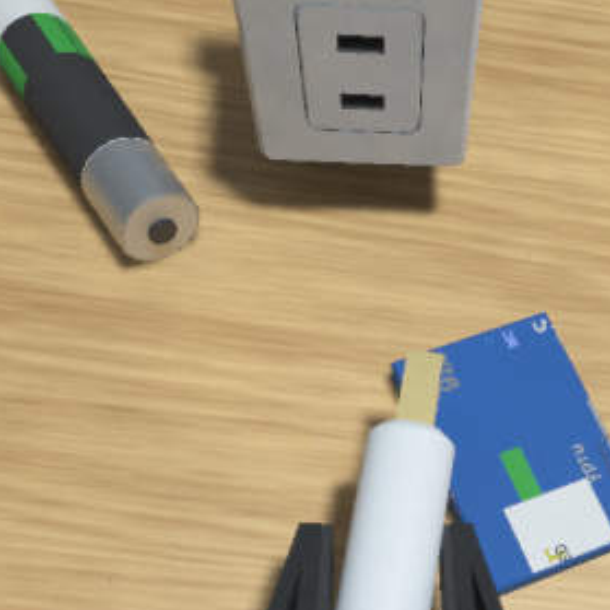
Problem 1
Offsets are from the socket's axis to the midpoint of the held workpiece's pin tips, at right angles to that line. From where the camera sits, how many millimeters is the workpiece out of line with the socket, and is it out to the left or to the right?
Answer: 11.1 mm, to the right

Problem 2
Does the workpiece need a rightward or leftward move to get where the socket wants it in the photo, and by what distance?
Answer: Leftward, 11.1 mm

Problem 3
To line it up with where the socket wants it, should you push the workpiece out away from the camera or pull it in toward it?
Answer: Pull in

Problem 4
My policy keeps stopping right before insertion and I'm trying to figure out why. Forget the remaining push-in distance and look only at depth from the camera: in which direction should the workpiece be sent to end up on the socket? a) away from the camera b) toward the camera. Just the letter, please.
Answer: b

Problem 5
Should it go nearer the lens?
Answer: Yes

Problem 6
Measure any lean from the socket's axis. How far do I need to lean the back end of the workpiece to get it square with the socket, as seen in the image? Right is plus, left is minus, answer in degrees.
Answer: 9°

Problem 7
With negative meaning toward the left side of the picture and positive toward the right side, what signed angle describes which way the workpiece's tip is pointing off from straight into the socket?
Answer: +9°

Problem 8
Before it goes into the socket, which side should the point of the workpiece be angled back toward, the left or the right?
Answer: It should be angled back toward the left.
